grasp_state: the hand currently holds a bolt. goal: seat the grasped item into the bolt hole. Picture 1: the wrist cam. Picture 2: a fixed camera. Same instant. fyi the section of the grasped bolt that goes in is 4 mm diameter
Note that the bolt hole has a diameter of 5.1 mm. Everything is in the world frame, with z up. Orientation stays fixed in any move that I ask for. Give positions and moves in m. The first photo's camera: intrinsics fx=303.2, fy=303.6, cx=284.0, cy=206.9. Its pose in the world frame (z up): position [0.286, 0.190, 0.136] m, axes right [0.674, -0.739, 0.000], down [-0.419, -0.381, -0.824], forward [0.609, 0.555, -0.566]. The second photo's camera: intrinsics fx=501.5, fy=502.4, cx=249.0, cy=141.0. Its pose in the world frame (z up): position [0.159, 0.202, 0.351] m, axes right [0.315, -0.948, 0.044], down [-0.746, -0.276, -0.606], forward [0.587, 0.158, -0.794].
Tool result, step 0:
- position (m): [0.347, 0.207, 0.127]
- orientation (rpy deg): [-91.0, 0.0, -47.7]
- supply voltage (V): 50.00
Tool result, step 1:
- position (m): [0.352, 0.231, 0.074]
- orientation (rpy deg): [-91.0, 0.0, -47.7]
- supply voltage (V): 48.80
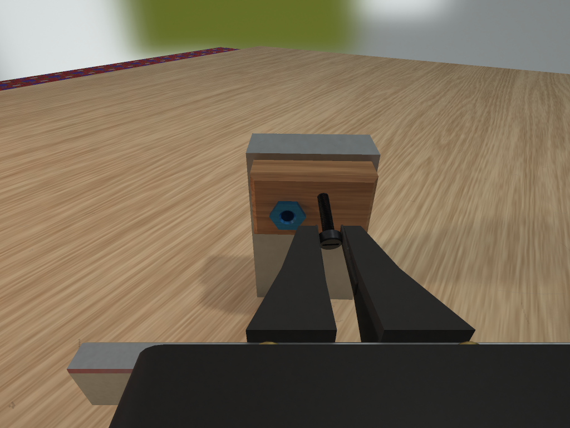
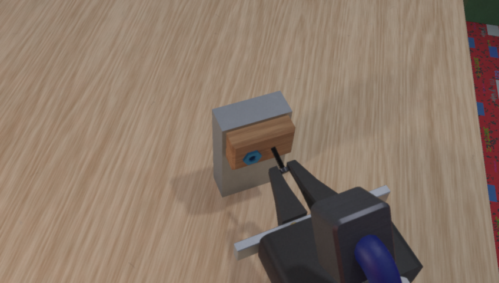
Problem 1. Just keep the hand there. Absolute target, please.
[0.352, 0.231, 0.074]
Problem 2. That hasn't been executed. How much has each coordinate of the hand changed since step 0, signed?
[0.005, 0.024, -0.053]
